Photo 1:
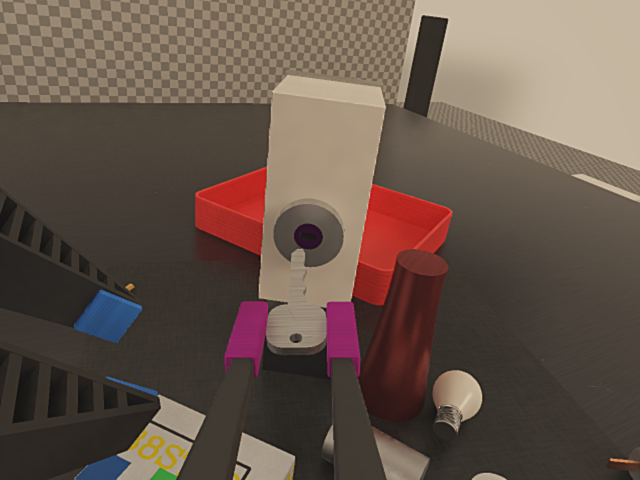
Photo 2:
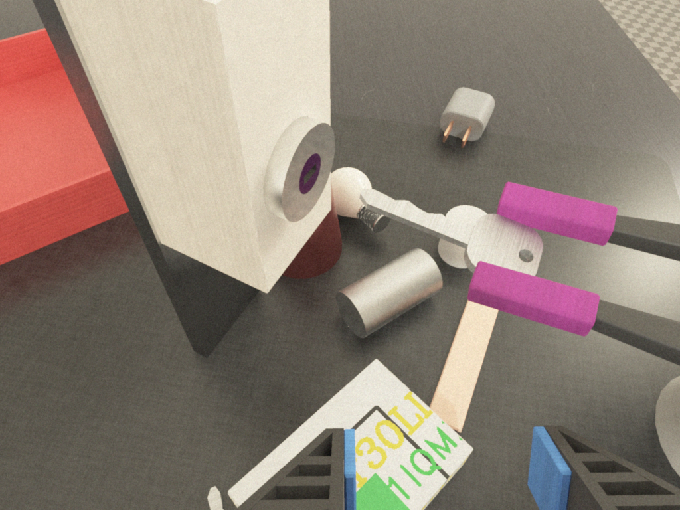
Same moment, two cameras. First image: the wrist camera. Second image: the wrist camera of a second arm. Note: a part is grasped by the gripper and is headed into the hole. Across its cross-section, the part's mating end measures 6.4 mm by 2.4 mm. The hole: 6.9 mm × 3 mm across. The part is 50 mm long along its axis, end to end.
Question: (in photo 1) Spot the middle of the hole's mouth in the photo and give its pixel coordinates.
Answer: (308, 236)
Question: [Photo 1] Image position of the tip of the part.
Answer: (300, 251)
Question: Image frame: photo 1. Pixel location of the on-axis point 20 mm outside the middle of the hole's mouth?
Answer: (303, 260)
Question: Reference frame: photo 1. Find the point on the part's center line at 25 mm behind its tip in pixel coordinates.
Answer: (298, 294)
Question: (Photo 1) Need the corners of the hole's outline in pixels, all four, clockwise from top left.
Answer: (300, 232), (316, 234), (316, 240), (299, 238)
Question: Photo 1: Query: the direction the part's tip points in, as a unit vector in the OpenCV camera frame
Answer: [-0.01, -0.57, 0.82]
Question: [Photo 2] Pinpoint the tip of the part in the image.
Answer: (361, 193)
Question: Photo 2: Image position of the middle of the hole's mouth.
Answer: (310, 173)
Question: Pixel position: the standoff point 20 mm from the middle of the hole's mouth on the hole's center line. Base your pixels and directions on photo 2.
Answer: (372, 198)
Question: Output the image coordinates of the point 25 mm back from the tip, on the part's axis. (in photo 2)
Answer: (446, 227)
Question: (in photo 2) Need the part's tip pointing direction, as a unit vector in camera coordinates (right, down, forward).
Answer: [-0.92, -0.38, 0.11]
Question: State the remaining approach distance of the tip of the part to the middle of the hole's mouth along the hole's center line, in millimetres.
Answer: 17.3 mm
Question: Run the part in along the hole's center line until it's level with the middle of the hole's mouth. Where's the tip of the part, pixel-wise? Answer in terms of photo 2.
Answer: (306, 172)
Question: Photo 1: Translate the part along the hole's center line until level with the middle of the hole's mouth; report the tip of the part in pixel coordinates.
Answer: (304, 231)
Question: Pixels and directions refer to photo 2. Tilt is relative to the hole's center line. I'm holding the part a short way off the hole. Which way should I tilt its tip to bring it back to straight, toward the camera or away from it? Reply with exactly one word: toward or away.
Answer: away
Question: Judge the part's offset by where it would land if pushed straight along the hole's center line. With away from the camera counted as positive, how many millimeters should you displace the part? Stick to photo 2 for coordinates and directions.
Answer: 2.8 mm
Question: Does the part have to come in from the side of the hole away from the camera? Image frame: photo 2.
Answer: No
